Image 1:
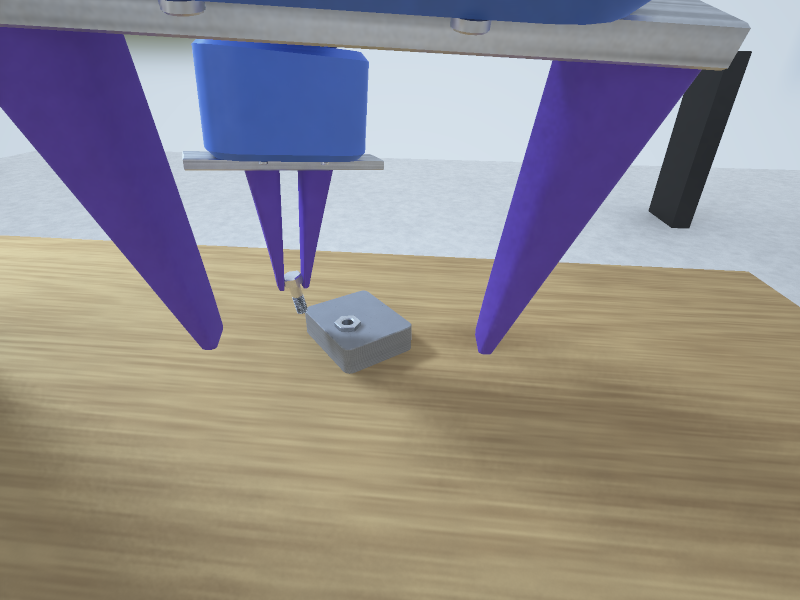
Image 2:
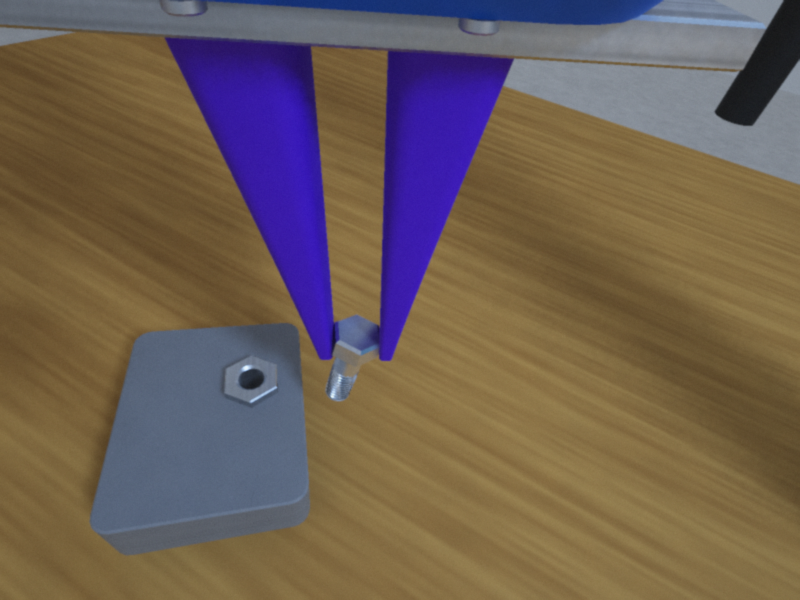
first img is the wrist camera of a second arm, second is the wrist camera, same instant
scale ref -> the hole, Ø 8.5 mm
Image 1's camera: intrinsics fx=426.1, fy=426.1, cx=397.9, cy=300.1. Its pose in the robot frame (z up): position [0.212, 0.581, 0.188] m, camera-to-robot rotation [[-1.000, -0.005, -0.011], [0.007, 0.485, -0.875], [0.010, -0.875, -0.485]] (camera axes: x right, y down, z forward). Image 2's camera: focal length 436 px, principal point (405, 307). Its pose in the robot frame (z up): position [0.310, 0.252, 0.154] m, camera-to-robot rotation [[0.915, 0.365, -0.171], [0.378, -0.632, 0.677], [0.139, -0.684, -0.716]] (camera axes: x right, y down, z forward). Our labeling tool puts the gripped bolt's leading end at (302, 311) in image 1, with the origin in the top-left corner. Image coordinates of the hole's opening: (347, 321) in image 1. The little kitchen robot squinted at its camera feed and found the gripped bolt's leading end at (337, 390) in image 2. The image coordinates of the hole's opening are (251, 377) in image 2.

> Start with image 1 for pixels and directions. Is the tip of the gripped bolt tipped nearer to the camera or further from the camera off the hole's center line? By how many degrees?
2° further
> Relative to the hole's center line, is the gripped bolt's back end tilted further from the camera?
no
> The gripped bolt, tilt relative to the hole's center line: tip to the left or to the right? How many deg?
9° right
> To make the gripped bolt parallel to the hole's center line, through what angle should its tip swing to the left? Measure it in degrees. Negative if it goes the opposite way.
+9
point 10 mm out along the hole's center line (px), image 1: (346, 309)
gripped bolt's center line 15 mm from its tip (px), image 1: (296, 293)
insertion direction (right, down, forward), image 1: [-0.01, 0.87, 0.48]
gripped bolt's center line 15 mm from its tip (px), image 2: (347, 363)
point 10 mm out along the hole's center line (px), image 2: (247, 359)
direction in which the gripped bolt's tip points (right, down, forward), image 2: [-0.30, 0.66, 0.69]
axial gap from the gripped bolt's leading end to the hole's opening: 10.1 mm
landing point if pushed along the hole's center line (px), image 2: (336, 407)
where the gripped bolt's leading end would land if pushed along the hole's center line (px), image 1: (304, 323)
